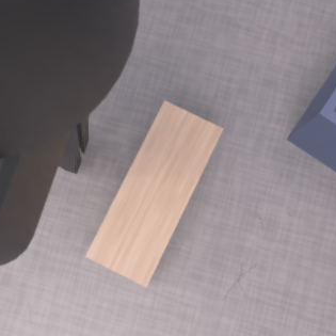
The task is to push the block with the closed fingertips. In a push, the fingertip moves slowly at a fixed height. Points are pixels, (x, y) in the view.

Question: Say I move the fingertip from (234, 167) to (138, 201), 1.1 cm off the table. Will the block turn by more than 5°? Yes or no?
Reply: Yes
